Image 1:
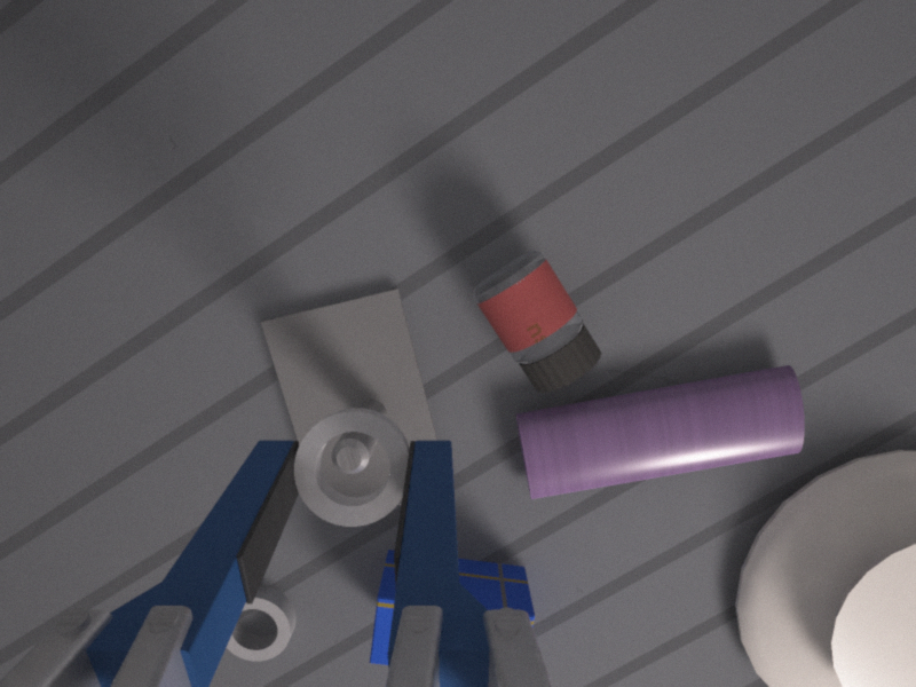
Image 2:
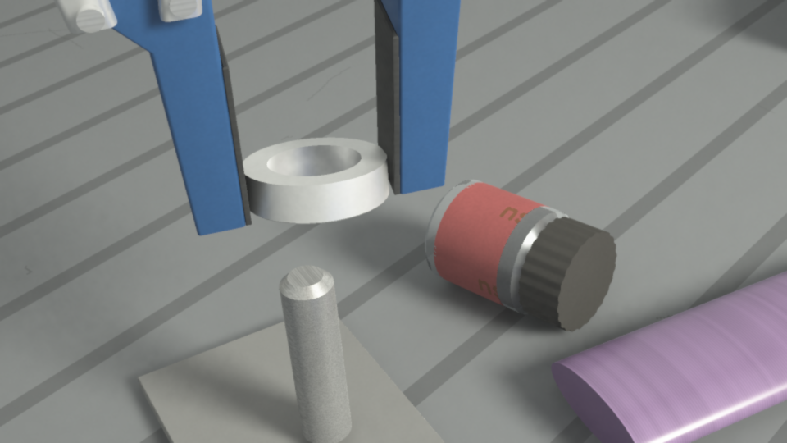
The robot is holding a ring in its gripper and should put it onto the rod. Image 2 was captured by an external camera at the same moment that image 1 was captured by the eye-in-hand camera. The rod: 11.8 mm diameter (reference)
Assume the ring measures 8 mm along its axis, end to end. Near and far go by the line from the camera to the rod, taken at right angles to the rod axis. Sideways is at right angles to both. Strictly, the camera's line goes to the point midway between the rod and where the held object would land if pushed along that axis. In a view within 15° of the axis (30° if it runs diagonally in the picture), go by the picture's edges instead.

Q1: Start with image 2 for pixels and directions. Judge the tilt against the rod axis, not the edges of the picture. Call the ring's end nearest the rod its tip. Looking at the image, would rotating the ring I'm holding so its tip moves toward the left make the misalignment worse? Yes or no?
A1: Yes
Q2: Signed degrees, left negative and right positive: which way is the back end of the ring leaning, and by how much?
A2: +2.4°
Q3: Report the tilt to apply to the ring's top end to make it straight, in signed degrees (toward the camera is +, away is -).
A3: +10.9°
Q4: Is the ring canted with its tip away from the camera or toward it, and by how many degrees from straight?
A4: Tip toward the camera, 10.9°
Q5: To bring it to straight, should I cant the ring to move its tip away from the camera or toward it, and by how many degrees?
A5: Tip away from the camera, 10.9°
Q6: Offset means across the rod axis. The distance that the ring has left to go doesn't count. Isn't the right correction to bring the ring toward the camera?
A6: Yes
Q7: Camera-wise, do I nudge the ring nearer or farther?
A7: nearer
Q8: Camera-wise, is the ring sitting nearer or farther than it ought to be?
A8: farther
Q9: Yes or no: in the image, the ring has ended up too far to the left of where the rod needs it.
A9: No
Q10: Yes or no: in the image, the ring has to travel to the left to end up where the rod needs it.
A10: Yes
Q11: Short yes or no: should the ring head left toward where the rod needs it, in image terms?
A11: Yes
